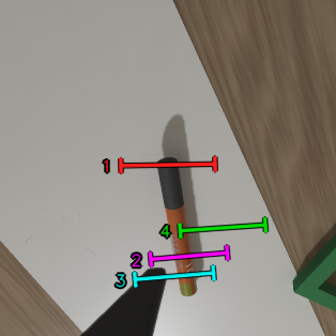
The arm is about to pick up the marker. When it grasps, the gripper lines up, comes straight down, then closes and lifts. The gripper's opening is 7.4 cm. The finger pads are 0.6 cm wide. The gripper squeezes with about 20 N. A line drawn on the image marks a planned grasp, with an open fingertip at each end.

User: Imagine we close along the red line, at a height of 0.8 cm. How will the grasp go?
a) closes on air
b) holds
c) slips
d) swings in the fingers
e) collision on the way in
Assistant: b
